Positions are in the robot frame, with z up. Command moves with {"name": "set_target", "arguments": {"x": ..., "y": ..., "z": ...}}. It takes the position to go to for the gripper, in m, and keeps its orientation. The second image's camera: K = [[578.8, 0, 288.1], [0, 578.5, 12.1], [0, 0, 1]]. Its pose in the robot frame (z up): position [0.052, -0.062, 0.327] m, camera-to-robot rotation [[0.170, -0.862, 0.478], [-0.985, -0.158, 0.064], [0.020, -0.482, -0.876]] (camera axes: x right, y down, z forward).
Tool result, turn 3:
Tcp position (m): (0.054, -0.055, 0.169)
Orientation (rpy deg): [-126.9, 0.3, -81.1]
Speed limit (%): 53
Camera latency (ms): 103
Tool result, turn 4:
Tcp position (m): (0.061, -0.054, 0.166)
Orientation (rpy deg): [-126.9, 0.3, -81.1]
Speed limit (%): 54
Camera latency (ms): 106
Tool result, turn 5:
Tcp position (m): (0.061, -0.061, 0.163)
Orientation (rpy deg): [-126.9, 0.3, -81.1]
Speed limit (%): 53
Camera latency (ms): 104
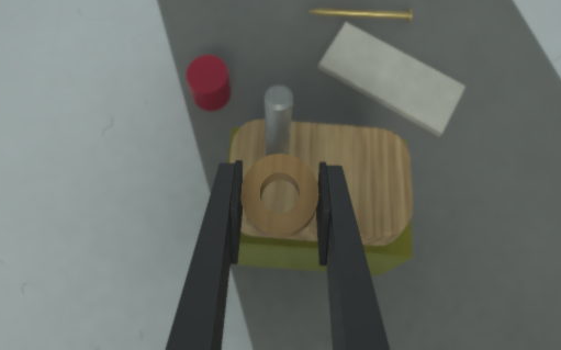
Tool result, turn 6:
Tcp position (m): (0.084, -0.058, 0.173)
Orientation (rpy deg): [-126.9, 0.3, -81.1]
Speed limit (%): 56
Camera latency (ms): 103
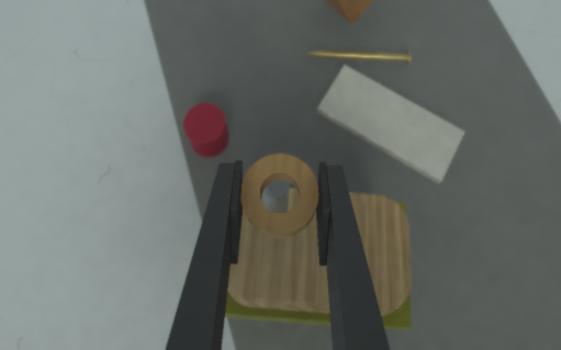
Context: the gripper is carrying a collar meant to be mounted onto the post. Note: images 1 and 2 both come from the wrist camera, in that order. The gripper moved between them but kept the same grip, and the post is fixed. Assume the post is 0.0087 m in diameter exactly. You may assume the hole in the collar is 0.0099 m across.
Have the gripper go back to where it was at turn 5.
{"name": "set_target", "arguments": {"x": 0.061, "y": -0.061, "z": 0.163}}

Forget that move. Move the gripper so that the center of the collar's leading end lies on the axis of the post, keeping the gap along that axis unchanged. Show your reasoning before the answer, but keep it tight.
Now at (0.084, -0.058, 0.173)
Move by (0.011, 0.003, -0.001)
x: 0.084 + 0.011 = 0.095
y: -0.058 + 0.003 = -0.055
z: 0.173 - 0.001 = 0.172
=> {"name": "set_target", "arguments": {"x": 0.095, "y": -0.055, "z": 0.172}}

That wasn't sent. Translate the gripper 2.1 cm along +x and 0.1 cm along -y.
{"name": "set_target", "arguments": {"x": 0.105, "y": -0.059, "z": 0.173}}
